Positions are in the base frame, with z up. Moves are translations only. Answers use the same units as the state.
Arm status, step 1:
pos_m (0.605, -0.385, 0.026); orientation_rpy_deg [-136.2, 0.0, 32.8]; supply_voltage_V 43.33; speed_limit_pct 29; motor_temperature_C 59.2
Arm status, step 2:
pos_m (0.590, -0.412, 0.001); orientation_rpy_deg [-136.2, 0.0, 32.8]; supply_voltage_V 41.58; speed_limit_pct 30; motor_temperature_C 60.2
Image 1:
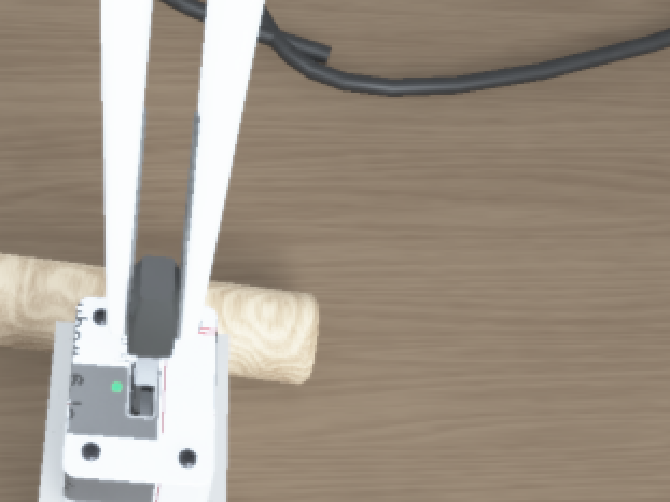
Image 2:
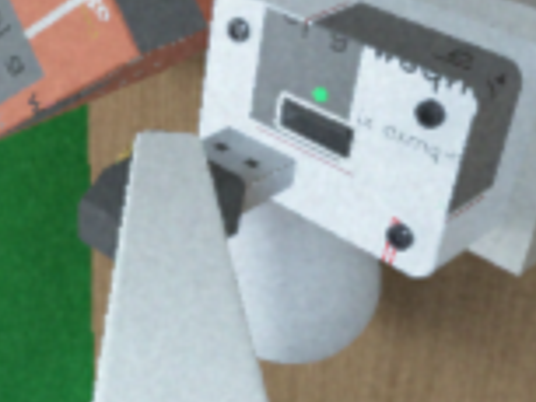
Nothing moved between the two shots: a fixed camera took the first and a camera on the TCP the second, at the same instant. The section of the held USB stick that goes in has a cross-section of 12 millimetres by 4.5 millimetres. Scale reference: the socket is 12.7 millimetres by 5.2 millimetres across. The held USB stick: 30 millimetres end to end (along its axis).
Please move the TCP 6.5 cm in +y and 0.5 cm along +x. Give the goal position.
(0.595, -0.347, 0.001)
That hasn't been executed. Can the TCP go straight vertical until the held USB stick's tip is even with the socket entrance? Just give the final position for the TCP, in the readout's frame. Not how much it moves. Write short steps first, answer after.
Now at (0.590, -0.412, 0.001)
Move by (0.000, 0.000, -0.012)
x: 0.590 + 0.000 = 0.590
y: -0.412 + 0.000 = -0.412
z: 0.001 - 0.012 = -0.011
Final answer: (0.590, -0.412, -0.011)
